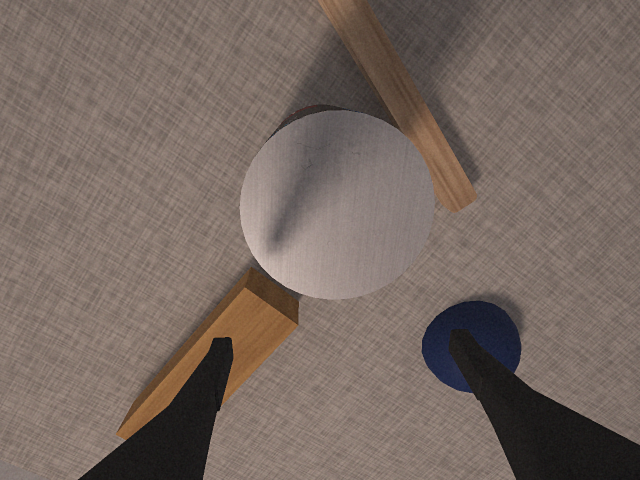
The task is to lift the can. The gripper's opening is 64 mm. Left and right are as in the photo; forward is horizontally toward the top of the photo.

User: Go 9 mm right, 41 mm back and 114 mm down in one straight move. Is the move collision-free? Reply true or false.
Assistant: true
